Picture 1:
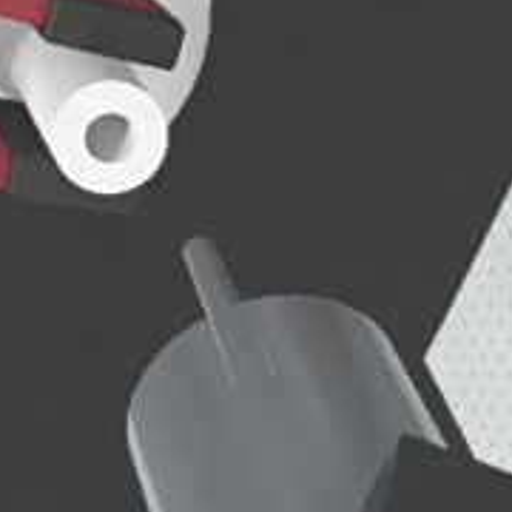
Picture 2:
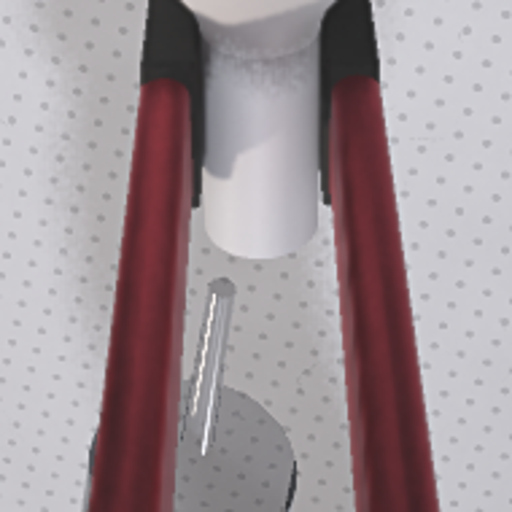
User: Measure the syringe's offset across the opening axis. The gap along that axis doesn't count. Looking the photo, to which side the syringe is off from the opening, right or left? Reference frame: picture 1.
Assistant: Right

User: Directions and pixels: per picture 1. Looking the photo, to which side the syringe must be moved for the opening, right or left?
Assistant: Left

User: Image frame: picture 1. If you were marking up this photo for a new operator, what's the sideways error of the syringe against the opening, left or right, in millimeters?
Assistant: Right, 4 mm

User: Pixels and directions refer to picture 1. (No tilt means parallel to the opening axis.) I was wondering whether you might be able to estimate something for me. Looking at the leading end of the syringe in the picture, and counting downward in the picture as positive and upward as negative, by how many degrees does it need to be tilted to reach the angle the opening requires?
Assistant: +8°

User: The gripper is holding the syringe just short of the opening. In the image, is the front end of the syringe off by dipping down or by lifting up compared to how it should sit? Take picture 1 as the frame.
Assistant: up

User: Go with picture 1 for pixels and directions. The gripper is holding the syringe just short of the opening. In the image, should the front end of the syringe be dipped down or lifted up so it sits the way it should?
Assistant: down

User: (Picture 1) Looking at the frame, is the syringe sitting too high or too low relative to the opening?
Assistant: Too low

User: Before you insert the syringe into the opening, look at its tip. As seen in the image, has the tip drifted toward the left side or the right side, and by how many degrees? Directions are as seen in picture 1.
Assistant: The right side, 3 degrees

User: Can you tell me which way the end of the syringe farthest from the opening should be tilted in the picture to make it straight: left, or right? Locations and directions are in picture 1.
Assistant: Right

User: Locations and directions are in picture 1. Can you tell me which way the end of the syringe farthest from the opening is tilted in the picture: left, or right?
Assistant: Left
